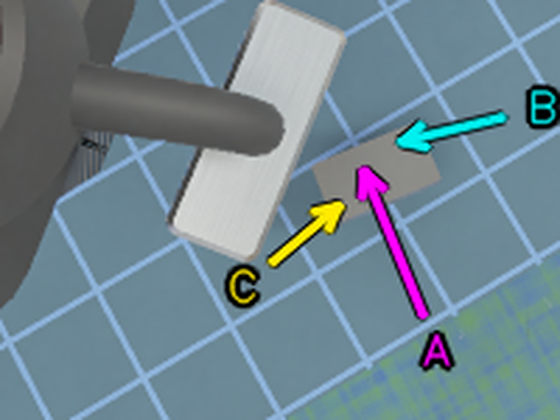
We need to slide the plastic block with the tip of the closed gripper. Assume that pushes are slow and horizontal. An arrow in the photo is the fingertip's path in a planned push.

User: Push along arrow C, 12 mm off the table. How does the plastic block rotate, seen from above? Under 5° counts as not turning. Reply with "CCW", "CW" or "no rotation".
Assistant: no rotation
